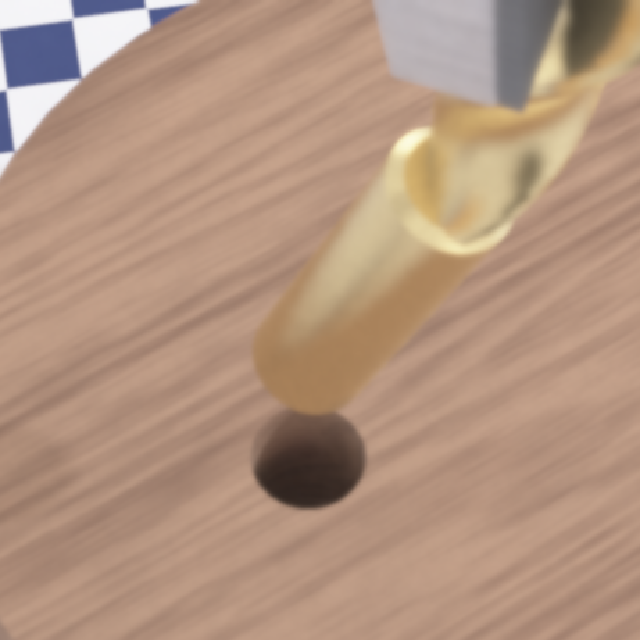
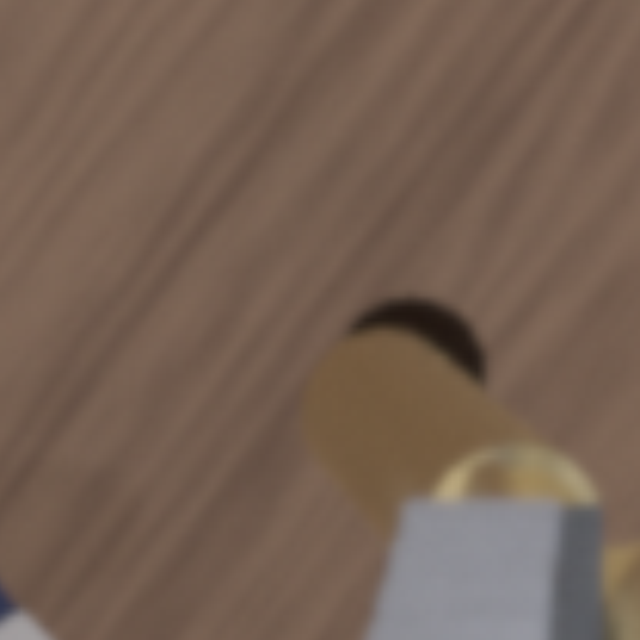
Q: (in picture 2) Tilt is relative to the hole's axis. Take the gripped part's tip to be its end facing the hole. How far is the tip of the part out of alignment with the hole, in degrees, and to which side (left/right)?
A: 19 degrees, left

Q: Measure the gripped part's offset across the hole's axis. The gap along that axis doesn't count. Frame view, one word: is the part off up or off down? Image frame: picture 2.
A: up

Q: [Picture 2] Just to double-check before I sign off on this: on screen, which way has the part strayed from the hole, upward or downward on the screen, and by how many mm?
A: Upward, 1.6 mm

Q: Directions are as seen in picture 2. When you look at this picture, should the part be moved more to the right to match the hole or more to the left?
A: right
